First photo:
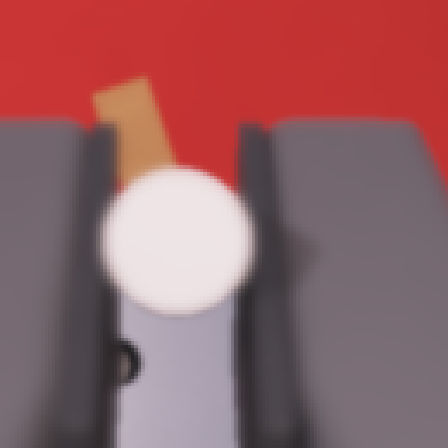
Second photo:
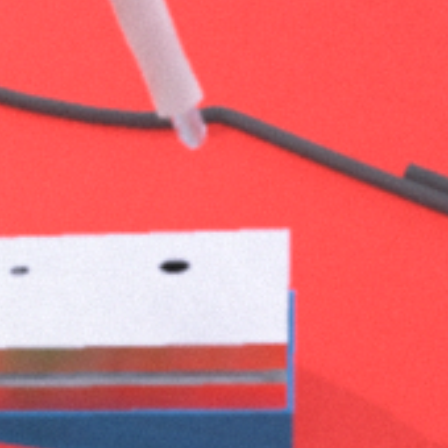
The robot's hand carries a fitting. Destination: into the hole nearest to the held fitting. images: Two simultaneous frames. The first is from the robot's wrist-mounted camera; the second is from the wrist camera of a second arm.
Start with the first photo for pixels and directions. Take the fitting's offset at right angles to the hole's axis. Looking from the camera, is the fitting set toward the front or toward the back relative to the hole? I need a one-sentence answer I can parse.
It is set toward the back.

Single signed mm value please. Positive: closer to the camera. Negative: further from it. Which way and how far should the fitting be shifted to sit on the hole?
3.4

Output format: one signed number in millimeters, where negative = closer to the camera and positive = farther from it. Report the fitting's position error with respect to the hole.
3.4

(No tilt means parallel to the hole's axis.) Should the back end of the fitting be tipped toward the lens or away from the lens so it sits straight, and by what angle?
Away from the lens, 20°

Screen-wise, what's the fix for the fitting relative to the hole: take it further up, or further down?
Take it further down on the screen.

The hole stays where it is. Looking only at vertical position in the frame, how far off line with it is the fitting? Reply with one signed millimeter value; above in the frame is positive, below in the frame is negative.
+7.0 mm

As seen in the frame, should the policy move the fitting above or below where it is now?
Below
